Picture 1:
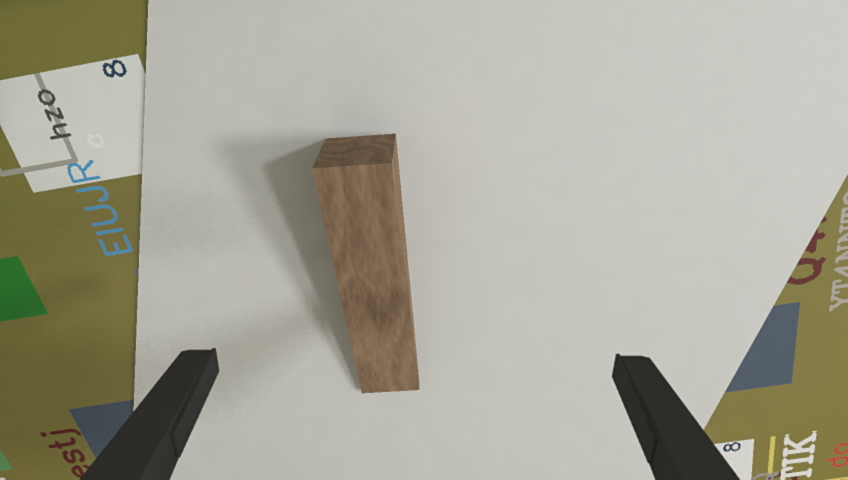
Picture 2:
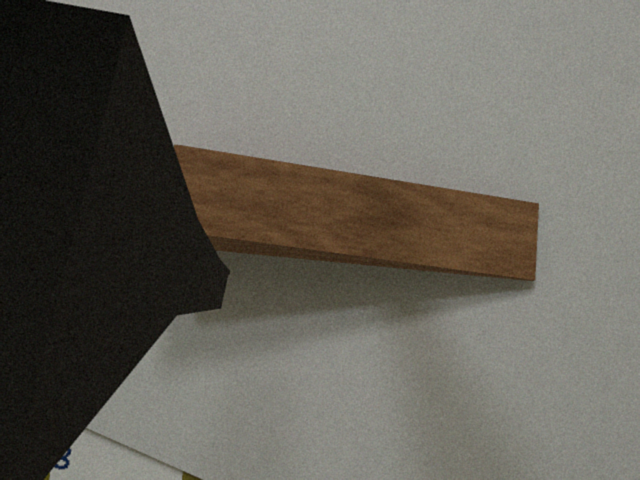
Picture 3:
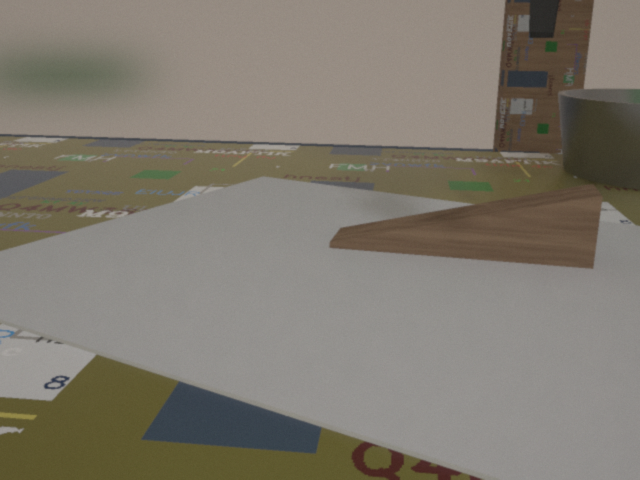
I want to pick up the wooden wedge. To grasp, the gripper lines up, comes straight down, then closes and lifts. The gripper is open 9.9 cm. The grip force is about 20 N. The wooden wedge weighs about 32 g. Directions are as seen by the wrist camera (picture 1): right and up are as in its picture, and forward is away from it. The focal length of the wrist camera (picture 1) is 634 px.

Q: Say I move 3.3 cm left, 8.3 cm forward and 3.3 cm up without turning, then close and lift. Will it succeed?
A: Yes.
